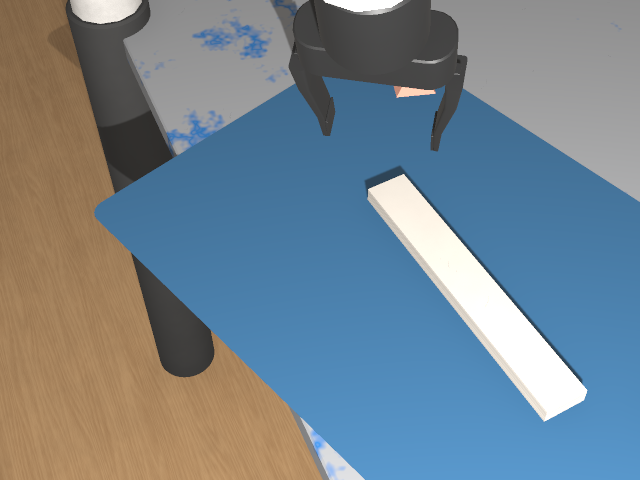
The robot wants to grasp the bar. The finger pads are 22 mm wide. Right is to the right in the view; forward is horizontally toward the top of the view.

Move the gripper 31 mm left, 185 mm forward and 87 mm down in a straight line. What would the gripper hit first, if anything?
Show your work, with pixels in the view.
Path of the gripper's tip: [382, 130] to [340, 65]
Height above the table: 119 mm to 33 mm
Nothing is in the way.
Answer: Nothing
